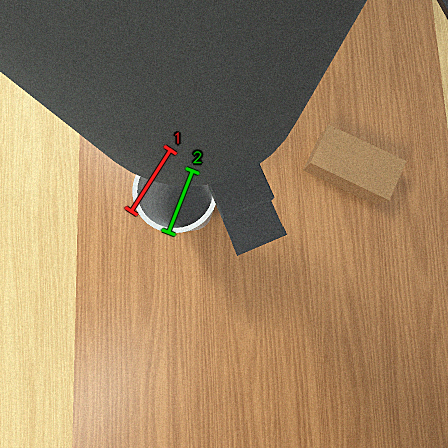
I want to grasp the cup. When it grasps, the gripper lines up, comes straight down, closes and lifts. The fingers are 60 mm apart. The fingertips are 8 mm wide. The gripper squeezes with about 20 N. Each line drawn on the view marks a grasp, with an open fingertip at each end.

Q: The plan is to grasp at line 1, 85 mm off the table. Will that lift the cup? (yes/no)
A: no
